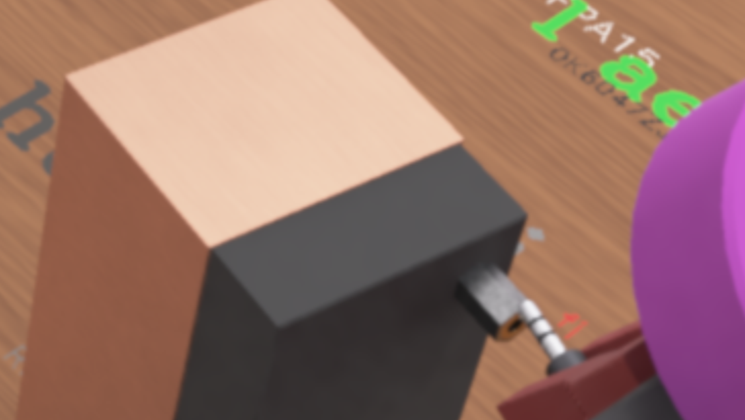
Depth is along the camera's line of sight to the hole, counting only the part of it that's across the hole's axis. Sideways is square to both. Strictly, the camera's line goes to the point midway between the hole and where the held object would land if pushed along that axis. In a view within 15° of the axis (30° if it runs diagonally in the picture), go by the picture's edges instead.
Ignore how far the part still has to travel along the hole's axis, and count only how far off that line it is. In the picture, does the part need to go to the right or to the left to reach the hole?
It needs to go to the left.

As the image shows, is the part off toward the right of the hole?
Yes

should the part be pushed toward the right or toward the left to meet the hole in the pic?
toward the left

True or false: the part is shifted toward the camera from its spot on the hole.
True

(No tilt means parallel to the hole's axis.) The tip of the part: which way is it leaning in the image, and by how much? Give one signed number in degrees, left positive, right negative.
-7.8°

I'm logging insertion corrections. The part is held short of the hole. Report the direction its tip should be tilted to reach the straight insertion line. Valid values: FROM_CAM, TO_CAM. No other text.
TO_CAM

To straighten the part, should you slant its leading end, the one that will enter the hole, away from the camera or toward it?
toward
